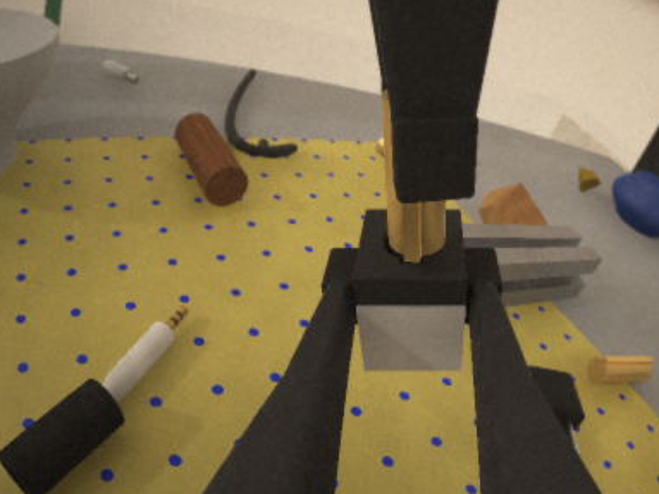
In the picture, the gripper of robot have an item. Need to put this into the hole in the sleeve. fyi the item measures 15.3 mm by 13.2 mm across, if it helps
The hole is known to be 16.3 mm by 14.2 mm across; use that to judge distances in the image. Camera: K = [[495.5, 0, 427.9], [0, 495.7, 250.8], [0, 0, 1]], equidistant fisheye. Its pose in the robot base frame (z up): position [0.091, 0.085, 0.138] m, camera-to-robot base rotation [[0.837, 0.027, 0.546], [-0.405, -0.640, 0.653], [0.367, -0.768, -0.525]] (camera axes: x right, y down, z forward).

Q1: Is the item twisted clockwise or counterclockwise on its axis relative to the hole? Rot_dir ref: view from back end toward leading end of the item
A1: clockwise

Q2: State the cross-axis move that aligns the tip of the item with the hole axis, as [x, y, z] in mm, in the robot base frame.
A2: [1.7, 7.1, -0.4]

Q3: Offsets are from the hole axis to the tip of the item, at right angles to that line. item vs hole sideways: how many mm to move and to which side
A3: 1.3 mm, left

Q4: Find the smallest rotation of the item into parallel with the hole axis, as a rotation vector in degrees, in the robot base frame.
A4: [0, 0, 0]

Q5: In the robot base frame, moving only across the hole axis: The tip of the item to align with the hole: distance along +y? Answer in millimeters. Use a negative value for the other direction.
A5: 7.1

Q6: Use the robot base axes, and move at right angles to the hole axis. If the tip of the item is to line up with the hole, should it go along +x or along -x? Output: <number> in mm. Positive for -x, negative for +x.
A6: -1.7

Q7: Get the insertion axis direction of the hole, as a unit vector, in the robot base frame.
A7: [0.35, -0.13, -0.93]

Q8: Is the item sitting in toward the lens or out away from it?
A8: in

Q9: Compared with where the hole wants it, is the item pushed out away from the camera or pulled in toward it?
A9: Pulled in
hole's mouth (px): (411, 239)
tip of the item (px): (416, 239)
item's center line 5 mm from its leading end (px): (416, 221)
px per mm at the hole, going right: 4.0
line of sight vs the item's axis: 55 degrees
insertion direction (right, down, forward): [0.00, 0.81, 0.59]
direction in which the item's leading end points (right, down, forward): [0.00, 0.81, 0.59]
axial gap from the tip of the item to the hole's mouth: 5.1 mm
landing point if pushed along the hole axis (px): (417, 256)
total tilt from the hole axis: 0 degrees
